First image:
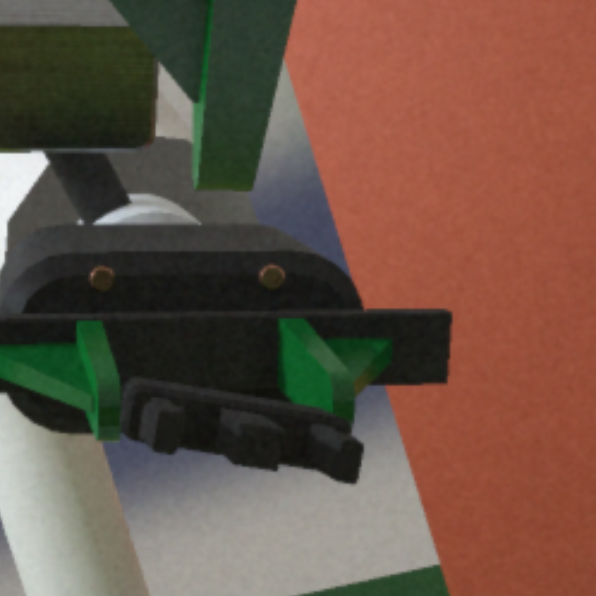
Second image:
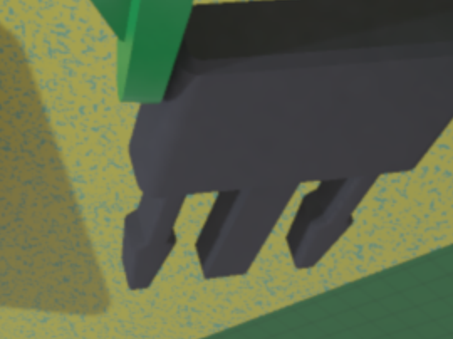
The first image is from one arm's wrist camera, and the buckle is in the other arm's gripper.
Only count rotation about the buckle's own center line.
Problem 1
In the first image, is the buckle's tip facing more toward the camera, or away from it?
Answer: toward
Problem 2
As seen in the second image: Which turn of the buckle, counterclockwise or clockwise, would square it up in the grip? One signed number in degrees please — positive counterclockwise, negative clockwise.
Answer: -10
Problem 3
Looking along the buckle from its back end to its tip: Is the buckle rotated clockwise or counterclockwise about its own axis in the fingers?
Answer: counterclockwise
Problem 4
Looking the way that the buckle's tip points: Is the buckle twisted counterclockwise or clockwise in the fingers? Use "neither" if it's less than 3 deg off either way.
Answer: counterclockwise
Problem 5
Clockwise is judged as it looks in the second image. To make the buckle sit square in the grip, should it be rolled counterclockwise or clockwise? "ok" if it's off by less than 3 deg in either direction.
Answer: clockwise
